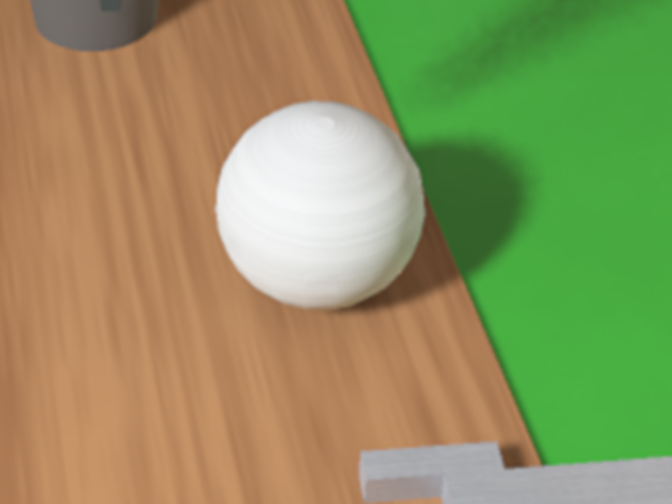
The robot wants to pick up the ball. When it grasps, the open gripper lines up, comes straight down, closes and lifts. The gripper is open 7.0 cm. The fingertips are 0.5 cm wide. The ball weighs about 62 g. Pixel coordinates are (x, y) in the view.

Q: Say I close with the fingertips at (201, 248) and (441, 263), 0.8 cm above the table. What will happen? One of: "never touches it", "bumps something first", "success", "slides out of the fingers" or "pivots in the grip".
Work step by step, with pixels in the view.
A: Way in: clear.
The fingers overlap it by 5.0 cm from their tips.
Width at the pads: 5.8 cm
Once gripped, the pads press on it head-on.
Weight: about 62 g
Center of mass: (320, 205), 0.2 cm horizontally from the middle of where it's gripped
The pads can hold that.
Answer: success
